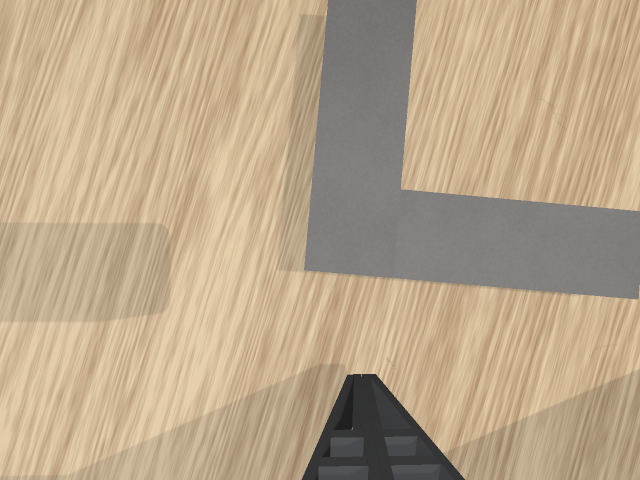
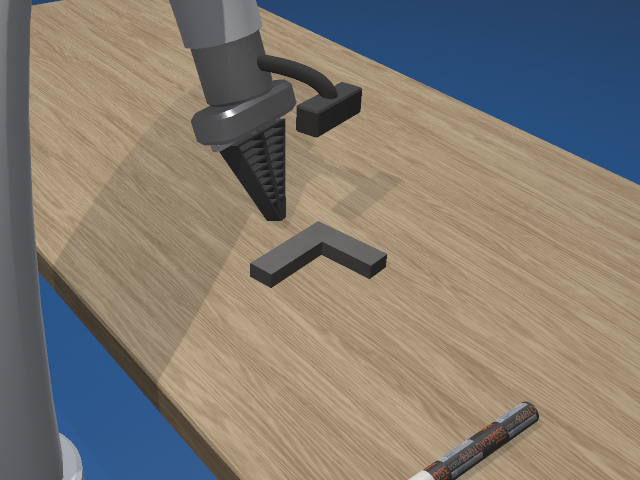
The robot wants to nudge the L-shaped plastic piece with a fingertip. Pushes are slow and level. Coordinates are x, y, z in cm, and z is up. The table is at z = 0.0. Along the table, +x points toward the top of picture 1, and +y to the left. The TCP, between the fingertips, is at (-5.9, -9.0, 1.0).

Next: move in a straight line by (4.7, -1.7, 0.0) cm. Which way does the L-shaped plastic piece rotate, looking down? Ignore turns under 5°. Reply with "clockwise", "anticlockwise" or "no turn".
no turn

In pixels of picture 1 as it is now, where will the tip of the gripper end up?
(420, 229)
